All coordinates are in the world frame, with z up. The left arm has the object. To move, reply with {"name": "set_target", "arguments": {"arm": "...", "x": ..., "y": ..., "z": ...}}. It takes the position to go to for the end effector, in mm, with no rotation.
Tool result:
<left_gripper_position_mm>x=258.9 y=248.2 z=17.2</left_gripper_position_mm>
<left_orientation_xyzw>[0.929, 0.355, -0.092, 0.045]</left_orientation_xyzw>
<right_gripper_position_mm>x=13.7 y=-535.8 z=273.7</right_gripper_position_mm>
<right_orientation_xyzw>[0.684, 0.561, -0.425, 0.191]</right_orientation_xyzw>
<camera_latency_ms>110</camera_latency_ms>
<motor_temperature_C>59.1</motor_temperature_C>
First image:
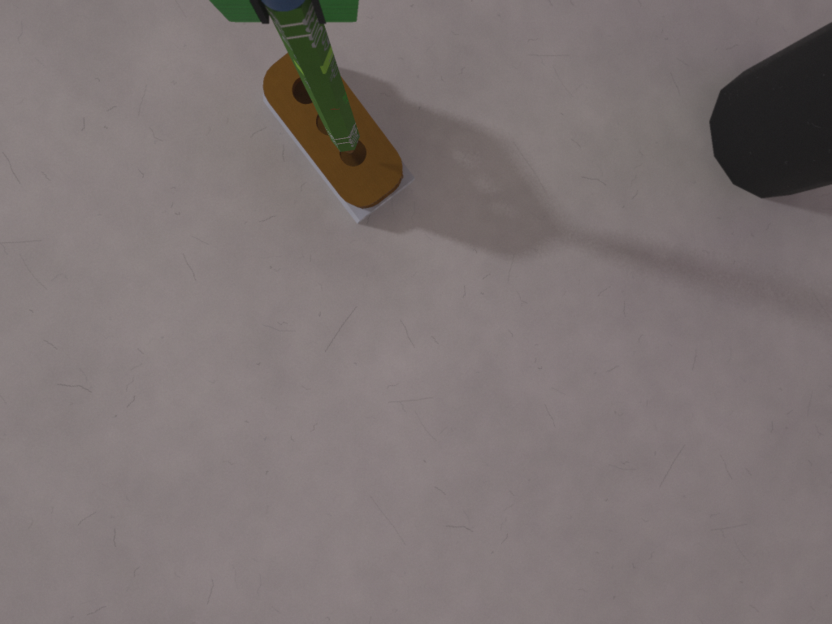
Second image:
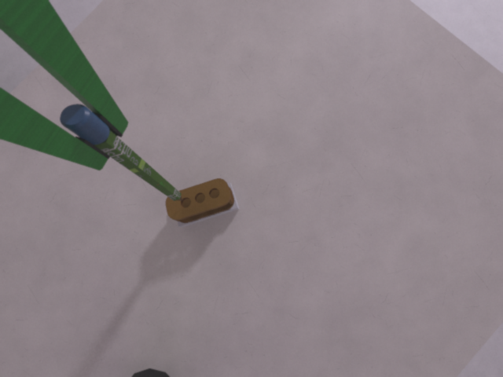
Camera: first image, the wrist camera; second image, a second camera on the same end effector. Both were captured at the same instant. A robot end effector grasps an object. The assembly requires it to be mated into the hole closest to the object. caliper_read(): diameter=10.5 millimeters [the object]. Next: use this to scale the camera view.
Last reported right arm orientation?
[0.684, 0.561, -0.425, 0.191]
